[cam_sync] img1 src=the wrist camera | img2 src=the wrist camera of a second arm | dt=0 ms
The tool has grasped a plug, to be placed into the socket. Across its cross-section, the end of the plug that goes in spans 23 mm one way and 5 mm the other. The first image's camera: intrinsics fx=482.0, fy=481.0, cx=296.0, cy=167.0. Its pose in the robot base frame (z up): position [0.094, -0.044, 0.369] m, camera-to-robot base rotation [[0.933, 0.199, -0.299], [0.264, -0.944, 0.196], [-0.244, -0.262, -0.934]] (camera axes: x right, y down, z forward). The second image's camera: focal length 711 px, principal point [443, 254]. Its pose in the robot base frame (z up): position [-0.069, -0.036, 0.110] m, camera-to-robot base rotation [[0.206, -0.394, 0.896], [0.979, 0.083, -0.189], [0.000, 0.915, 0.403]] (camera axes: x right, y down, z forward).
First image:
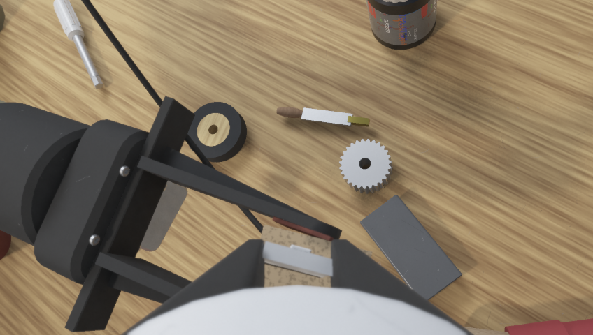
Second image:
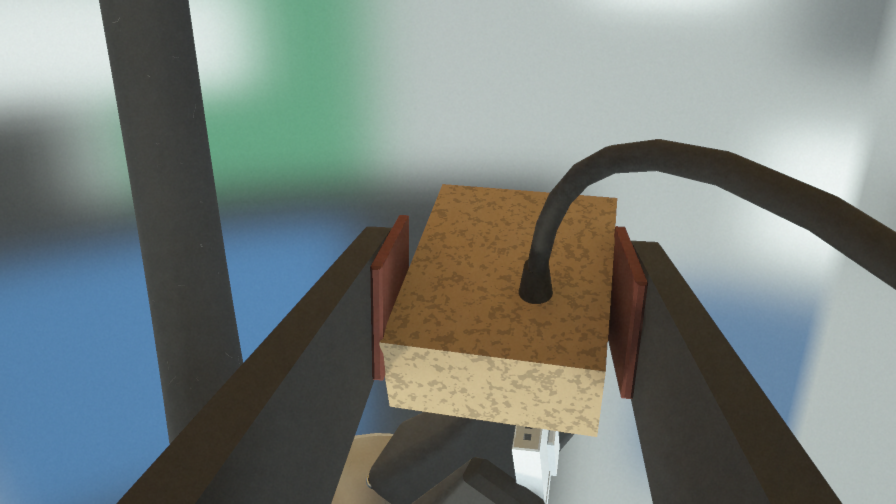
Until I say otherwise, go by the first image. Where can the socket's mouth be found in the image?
[293, 263]
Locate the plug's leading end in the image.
[294, 263]
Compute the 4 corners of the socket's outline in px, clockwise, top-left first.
[266, 249], [324, 264], [321, 278], [263, 263]
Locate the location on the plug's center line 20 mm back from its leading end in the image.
[298, 258]
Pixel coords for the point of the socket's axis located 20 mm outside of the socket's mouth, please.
[294, 263]
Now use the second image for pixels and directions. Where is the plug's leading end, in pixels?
[532, 398]
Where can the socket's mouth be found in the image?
[533, 357]
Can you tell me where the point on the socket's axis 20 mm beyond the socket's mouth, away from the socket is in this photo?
[531, 425]
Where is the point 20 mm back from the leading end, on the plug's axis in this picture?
[538, 457]
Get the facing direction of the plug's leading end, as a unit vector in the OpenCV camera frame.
[-0.14, -0.75, -0.64]
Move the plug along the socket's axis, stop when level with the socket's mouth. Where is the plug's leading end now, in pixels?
[534, 358]
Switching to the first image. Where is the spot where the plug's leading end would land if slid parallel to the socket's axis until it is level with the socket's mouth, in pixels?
[293, 263]
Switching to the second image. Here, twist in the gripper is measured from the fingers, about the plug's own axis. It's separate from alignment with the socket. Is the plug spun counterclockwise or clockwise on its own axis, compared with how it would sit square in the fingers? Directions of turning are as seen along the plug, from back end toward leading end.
Clockwise
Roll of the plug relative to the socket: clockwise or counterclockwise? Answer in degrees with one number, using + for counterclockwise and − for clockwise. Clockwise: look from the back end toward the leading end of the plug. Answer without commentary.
-1
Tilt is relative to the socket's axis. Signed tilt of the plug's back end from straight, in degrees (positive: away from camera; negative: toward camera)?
+2°
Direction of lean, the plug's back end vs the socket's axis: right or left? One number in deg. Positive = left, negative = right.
-5
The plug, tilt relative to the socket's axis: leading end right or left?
Left
